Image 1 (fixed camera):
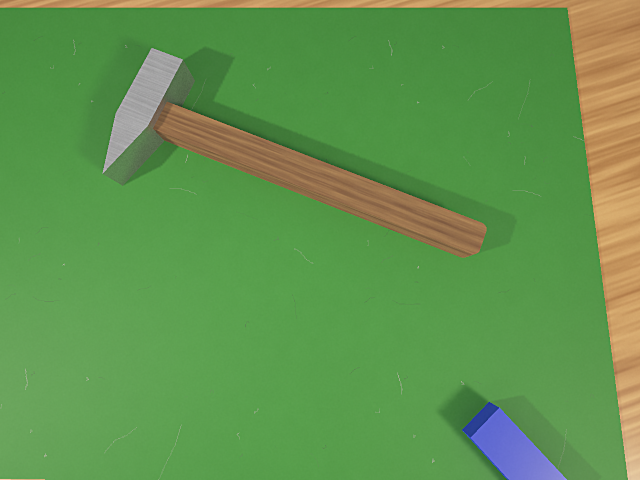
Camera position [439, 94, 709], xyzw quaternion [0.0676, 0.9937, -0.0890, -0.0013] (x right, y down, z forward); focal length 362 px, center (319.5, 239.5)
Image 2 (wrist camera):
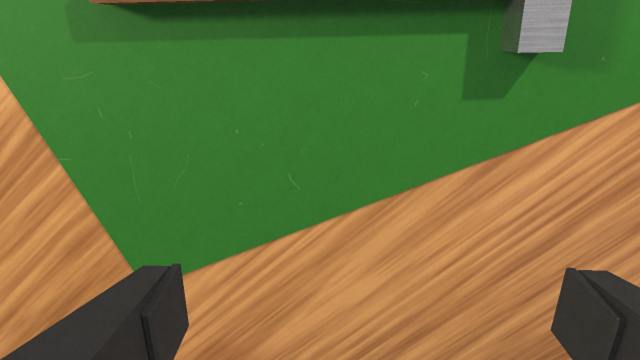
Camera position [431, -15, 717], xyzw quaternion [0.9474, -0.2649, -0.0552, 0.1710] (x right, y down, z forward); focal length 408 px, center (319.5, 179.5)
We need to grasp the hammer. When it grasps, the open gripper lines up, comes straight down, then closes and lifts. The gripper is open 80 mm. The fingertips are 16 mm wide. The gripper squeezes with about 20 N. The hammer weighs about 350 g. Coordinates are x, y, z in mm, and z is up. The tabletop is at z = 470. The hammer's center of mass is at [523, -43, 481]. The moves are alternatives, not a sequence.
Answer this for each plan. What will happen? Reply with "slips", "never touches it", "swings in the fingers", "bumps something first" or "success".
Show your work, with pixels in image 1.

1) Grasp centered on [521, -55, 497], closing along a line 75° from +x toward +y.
Open fingertips: [152, 147] and [177, 35]
Their height above the table: 27 mm
Way in: clear.
Between the pads: nothing. They close 3 mm short of it.
Answer: never touches it

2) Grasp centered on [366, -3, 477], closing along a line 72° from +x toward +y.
Open fingertips: [402, 202] and [417, 93]
Their height above the table: 7 mm
Way in: a finger hits the hammer at [393, 196].
Answer: bumps something first

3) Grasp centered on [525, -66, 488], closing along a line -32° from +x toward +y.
Open fingertips: [113, 62] and [217, 105]
Their height above the table: 18 mm
Way in: clear.
The fingers overlap it by 6 mm from their tips.
Width at the pads: 23 mm
Once gripped, the pads press on it head-on.
Weight: about 350 g
Center of mass: [173, 119], 26 mm horizontally from the middle of where it's gripped
The pads can hold that.
Answer: success

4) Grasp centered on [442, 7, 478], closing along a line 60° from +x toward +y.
Open fingertips: [277, 228] and [323, 123]
Their height above the table: 8 mm
Way in: clear.
The fingers overlap it by 9 mm from their tips.
Width at the pads: 20 mm
Once gripped, the pads press on it head-on.
Weight: about 350 g
Center of mass: [173, 119], 96 mm horizontally from the middle of where it's gripped
That's more twist than the pads can resist.
Answer: swings in the fingers

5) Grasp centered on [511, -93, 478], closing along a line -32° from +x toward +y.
Open fingertips: [138, 35] and [237, 75]
Their height above the table: 8 mm
Way in: clear.
Between the pads: nothing. They close 4 mm to the side of it.
Answer: never touches it

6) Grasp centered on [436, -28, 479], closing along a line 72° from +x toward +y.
Open fingertips: [291, 179] and [312, 72]
Their height above the table: 9 mm
Way in: a finger hits the hammer at [278, 174].
Answer: bumps something first
